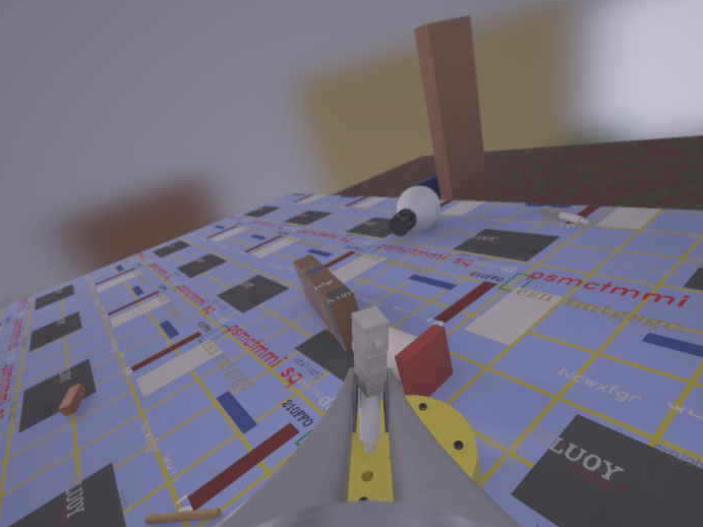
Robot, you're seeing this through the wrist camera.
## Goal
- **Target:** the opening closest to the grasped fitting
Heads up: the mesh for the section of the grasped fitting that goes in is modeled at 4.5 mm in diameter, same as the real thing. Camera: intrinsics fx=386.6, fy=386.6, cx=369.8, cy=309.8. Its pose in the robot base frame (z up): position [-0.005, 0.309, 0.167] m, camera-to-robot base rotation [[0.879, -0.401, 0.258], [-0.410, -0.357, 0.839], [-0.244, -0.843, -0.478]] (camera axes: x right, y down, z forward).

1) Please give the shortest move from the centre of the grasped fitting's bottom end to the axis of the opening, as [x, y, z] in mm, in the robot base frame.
[-4.4, 2.3, 0.0]
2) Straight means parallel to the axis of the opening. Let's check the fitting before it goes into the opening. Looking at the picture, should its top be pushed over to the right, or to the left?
Left
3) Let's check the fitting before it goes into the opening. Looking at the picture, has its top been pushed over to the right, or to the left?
Right
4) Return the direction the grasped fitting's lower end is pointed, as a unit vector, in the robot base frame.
[-0.18, 0.19, -0.97]
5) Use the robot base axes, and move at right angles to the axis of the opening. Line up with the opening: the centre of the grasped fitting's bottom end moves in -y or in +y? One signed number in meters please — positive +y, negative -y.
0.002
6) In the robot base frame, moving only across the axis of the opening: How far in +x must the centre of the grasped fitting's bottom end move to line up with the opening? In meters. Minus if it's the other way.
-0.004
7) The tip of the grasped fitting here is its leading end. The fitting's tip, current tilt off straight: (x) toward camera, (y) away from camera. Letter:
y
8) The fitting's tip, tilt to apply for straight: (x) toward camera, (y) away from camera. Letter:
x
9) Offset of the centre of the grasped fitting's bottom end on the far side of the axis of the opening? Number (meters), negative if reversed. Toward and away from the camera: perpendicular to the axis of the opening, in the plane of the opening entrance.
-0.002
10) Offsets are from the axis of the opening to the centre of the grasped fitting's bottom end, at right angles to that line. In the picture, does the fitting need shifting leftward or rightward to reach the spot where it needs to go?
It needs shifting leftward.
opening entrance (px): [367, 475]
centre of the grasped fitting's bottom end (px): [370, 450]
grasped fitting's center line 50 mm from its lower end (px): [370, 358]
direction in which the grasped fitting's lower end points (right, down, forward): [0.00, 0.82, 0.58]
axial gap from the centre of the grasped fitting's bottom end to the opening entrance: 0.015 m
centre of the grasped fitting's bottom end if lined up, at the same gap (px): [358, 452]
